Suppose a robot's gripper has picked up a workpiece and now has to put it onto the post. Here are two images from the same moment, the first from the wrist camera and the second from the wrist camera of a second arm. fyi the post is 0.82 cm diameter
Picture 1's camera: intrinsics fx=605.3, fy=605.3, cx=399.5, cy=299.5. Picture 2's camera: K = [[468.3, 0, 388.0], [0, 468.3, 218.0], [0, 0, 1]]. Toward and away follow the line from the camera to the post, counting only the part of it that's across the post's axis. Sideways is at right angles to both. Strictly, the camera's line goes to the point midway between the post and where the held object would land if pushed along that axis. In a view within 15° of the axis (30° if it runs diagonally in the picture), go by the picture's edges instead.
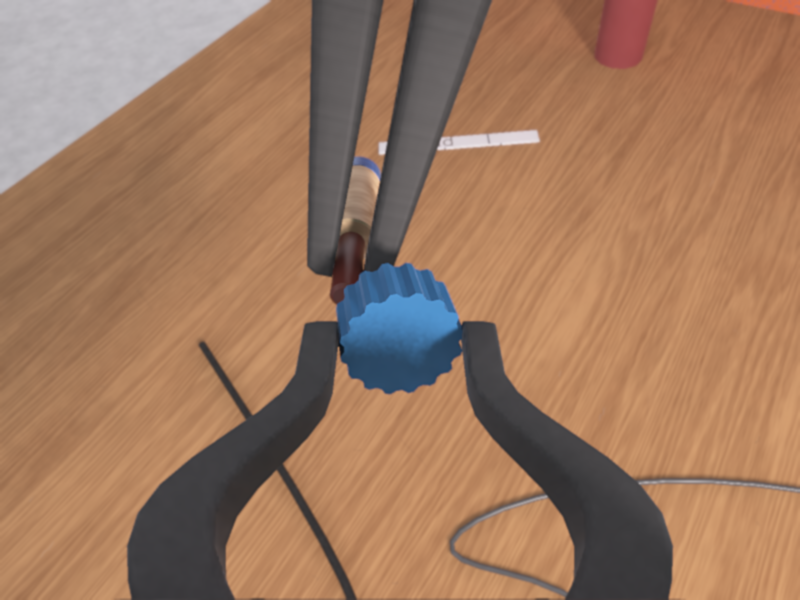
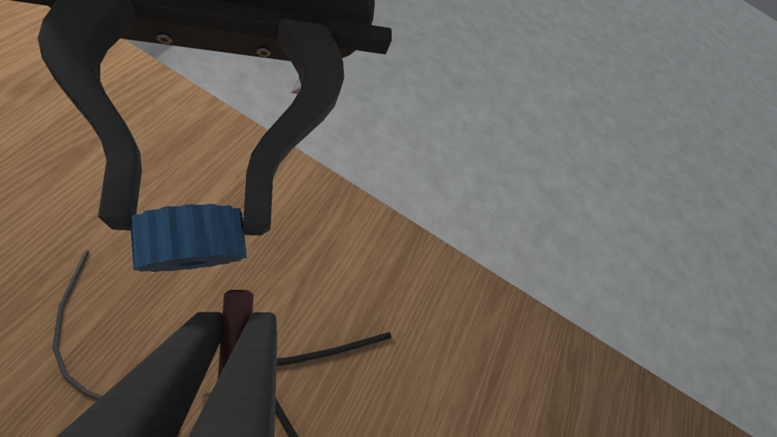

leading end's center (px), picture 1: (394, 313)
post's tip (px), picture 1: (344, 297)
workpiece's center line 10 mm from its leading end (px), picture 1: (400, 337)
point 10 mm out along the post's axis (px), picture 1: (342, 322)
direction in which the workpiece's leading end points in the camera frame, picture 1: [-0.16, -0.54, 0.83]
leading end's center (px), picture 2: (192, 263)
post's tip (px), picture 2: (239, 291)
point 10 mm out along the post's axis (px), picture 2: (241, 256)
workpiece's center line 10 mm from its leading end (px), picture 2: (189, 228)
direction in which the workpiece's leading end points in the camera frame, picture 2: [0.15, 0.98, -0.15]
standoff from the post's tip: 7.5 mm
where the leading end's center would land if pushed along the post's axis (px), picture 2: (190, 290)
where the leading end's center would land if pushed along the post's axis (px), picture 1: (394, 295)
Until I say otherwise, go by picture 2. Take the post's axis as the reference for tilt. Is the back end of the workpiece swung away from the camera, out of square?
No
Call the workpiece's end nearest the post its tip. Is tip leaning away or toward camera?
away
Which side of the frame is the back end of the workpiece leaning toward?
Left
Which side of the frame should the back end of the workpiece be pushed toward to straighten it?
Right
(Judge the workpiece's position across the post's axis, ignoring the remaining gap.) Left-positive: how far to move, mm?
-12.9 mm
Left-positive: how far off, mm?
12.9 mm
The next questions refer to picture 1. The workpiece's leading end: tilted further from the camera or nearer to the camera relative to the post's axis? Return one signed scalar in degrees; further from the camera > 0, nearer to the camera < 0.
6
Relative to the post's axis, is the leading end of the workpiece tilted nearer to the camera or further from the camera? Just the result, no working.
further
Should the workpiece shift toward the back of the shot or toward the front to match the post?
Toward the back
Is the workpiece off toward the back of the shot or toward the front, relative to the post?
Toward the front
